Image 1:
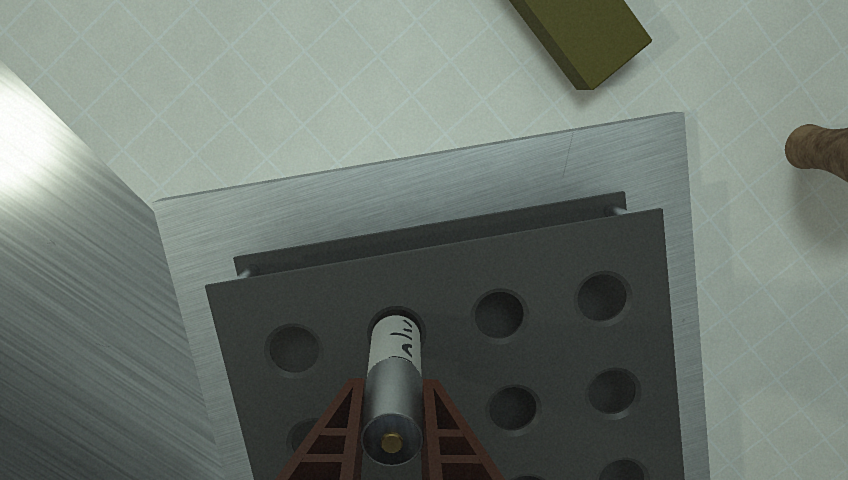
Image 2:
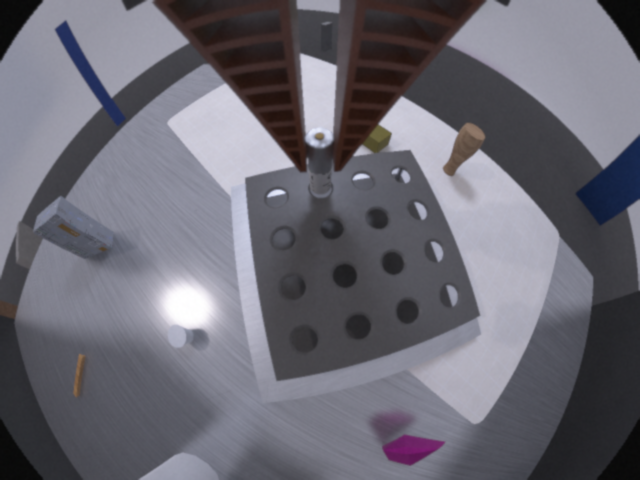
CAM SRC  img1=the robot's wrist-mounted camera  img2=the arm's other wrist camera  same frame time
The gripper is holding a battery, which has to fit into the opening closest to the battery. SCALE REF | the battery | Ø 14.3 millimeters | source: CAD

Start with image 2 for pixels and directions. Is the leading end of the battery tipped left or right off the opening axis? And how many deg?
0°
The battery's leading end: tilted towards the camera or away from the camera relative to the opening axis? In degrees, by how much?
away, 6°
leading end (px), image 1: [395, 336]
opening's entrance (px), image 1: [396, 334]
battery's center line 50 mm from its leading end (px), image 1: [391, 440]
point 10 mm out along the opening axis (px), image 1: [396, 346]
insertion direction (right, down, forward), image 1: [-0.03, -0.22, 0.97]
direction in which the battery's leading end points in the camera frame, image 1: [-0.02, -0.32, 0.95]
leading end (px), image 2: [320, 185]
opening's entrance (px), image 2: [320, 187]
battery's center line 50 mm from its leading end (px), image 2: [319, 137]
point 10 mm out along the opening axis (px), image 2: [320, 179]
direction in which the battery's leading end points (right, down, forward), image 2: [0.01, 0.27, 0.96]
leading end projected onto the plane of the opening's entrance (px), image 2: [320, 187]
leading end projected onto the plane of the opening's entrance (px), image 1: [396, 333]
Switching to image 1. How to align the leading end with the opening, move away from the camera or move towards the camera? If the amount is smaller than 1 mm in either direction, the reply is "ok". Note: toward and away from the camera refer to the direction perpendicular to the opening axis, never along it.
ok
